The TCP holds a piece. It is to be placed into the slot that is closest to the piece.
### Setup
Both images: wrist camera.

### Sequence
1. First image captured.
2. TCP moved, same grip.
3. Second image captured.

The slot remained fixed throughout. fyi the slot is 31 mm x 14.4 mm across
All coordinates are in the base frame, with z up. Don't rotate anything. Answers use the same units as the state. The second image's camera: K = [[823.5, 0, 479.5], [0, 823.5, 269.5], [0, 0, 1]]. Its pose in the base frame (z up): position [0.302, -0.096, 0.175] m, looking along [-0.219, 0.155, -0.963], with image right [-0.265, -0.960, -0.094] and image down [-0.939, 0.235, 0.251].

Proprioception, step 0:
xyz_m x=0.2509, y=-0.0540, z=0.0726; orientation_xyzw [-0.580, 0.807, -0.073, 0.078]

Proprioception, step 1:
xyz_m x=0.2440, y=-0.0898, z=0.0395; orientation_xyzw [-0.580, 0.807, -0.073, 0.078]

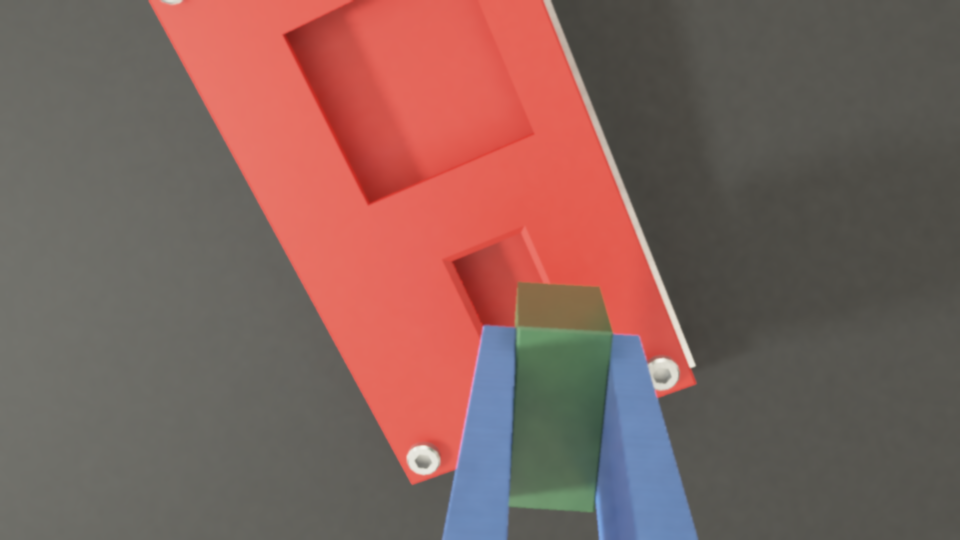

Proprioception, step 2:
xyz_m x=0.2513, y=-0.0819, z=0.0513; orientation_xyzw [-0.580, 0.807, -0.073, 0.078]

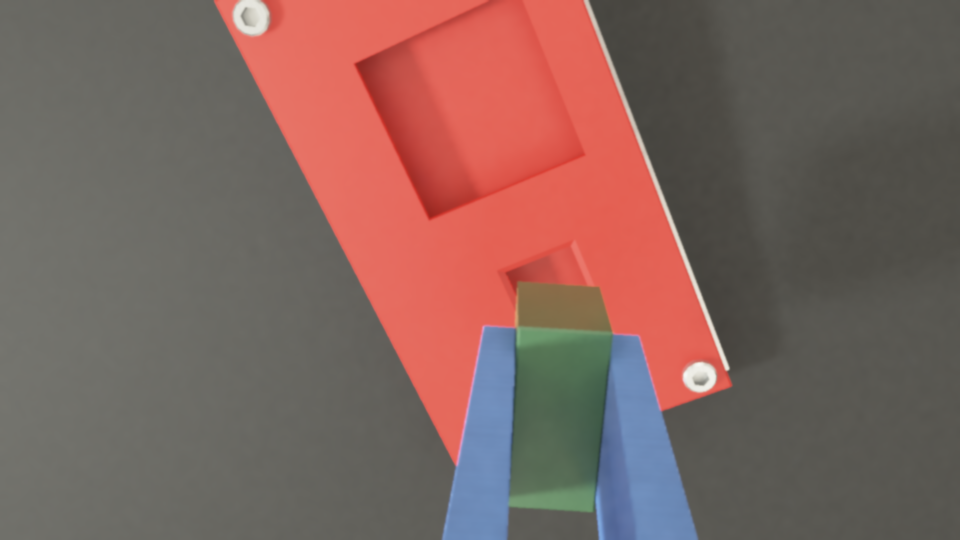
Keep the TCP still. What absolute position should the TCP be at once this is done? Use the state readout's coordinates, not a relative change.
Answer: x=0.2513, y=-0.0819, z=0.0513
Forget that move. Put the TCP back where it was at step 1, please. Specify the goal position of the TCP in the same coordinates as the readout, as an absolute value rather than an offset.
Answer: x=0.2440, y=-0.0898, z=0.0395
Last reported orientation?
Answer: [-0.580, 0.807, -0.073, 0.078]
